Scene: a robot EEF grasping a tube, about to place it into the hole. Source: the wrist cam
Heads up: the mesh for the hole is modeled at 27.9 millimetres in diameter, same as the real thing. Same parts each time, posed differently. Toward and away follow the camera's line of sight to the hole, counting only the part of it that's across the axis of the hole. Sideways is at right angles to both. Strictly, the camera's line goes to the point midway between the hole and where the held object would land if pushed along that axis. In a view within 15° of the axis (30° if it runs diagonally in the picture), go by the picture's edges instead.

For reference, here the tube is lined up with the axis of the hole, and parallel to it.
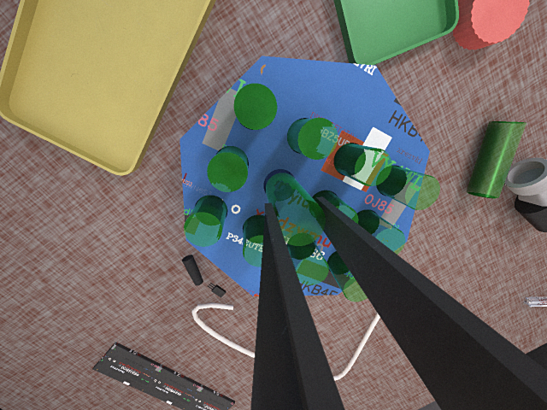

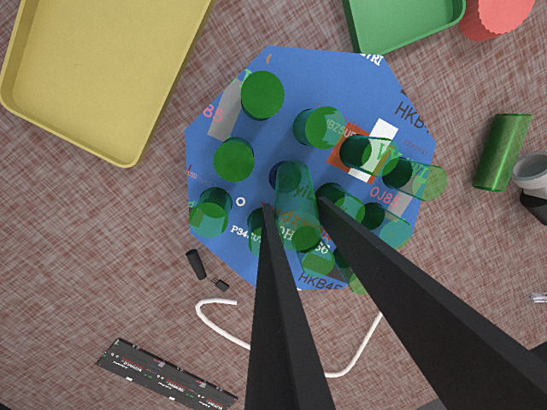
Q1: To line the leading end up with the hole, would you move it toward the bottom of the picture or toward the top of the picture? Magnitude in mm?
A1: 5 mm down
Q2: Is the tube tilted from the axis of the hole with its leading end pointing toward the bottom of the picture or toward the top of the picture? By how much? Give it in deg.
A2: 13° up
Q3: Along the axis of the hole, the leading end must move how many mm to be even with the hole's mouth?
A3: Unclear when looking along the axis: about 7 to 28 mm. A side view would settle it.
